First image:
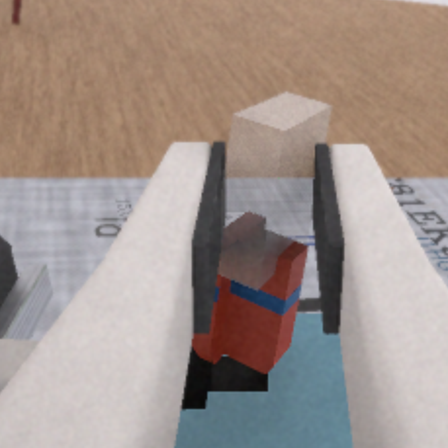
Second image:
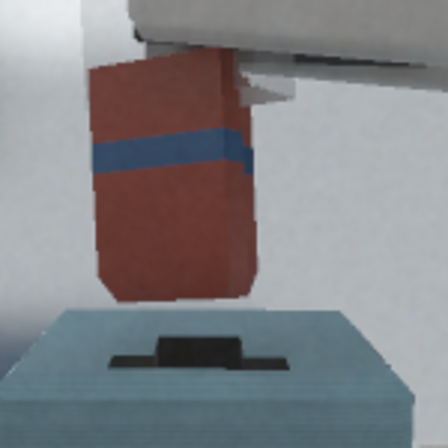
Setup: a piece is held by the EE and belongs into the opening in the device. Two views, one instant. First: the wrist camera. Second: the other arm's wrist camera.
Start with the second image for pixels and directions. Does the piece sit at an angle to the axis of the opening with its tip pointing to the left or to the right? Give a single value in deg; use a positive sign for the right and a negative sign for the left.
+3

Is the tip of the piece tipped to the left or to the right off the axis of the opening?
right

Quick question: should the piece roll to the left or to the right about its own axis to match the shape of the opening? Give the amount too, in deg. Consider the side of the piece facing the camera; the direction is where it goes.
right, 28°

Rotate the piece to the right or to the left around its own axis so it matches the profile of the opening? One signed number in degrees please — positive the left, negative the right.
-28

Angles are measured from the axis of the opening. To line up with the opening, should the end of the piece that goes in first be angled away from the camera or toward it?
away

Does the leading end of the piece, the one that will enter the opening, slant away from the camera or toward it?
toward

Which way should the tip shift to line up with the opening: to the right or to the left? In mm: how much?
0 mm

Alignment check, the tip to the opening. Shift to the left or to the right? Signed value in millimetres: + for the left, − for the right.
0

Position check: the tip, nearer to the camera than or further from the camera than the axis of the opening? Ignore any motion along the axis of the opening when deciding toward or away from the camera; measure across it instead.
further
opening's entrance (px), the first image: (222, 373)
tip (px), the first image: (244, 352)
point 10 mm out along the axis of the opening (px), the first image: (222, 320)
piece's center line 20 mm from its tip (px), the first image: (263, 238)
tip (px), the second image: (199, 299)
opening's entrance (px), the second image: (198, 351)
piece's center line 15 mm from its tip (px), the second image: (191, 127)
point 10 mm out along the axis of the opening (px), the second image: (199, 234)
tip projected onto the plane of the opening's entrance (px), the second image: (198, 343)
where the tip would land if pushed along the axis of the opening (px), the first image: (244, 373)
